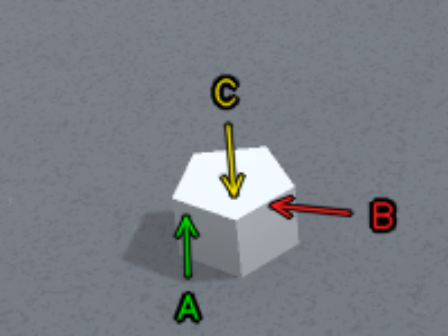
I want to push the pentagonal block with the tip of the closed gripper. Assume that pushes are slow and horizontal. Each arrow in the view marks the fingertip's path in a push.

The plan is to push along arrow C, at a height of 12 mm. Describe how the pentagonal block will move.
It slides along with almost no turn.
